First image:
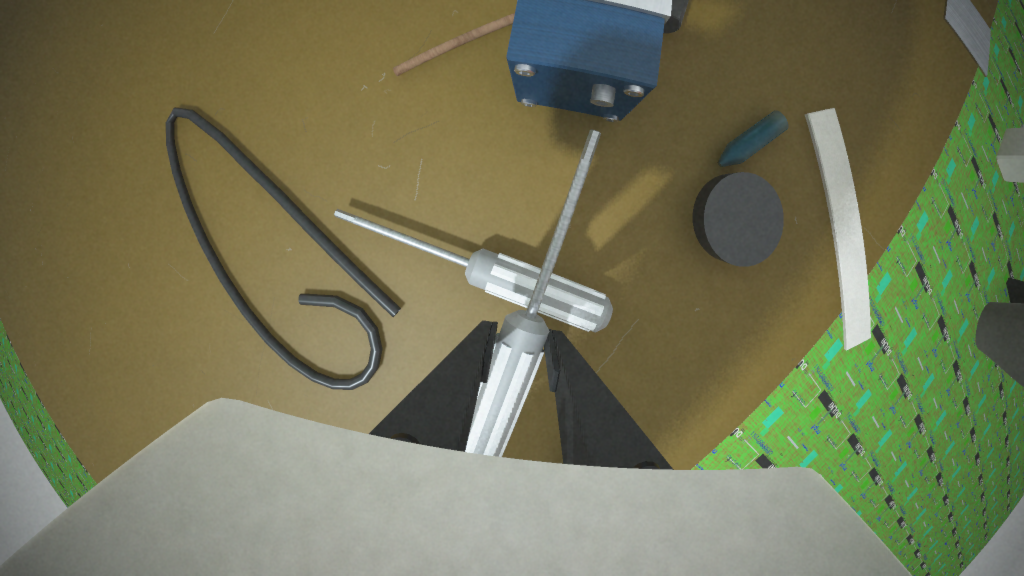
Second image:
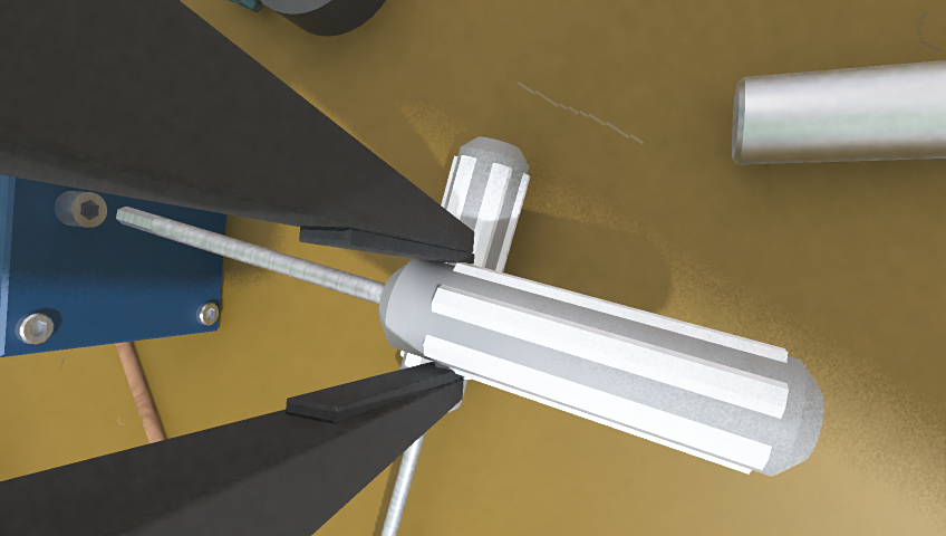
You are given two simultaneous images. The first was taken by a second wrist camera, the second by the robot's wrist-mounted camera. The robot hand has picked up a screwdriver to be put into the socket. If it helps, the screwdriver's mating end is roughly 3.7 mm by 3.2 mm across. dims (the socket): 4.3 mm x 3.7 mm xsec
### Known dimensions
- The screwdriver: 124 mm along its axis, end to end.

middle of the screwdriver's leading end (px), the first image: x=595, y=131
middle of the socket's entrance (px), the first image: x=601, y=103
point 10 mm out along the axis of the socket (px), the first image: x=596, y=133
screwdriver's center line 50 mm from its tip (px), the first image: x=543, y=279
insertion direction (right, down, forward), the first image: [0.17, -0.96, -0.21]
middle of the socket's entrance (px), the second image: x=89, y=209
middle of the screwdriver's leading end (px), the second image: x=123, y=214
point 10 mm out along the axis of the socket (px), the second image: x=123, y=212
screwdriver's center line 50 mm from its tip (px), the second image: x=328, y=277
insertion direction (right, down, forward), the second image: [-0.93, -0.10, 0.37]
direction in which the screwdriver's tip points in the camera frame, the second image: [-0.91, -0.25, 0.33]
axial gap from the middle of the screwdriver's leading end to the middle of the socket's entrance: 9.2 mm
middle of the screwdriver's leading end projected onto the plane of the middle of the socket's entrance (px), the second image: x=92, y=212
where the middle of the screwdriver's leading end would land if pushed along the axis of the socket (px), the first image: x=600, y=103
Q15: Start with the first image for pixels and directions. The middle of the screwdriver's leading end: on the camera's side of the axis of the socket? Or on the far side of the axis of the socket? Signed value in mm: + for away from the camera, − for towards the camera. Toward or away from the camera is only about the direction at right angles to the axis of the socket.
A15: +0.5
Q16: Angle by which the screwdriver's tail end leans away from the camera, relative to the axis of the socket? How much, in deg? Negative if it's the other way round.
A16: +1
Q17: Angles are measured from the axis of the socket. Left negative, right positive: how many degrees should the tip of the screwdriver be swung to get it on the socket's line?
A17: -9°
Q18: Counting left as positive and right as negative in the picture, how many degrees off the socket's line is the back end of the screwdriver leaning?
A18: 9°
